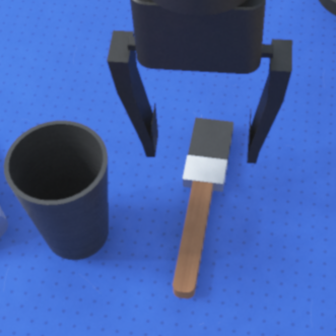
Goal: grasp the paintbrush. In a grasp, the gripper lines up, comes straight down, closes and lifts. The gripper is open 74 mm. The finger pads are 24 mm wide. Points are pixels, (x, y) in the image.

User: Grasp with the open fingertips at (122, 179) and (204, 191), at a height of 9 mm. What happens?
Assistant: A finger hits the paintbrush on the way in.
